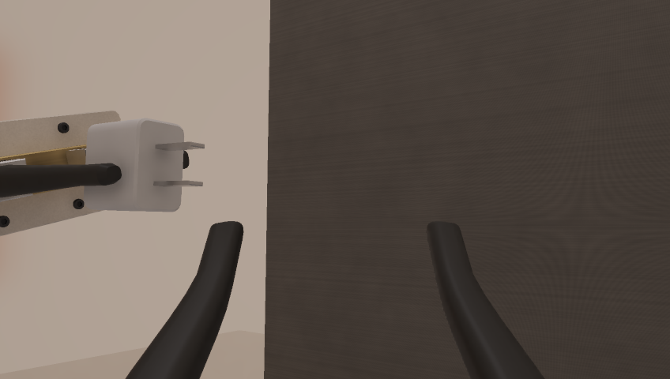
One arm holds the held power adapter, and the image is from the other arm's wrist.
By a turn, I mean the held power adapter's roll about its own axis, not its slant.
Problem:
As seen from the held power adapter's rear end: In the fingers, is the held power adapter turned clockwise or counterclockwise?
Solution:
counterclockwise
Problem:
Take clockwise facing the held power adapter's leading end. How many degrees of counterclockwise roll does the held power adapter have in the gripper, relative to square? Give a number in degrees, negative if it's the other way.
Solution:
-15
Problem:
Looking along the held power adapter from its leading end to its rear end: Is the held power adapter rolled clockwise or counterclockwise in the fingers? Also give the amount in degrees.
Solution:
15° clockwise
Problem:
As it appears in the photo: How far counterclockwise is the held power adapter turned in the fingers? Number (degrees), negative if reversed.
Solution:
-15
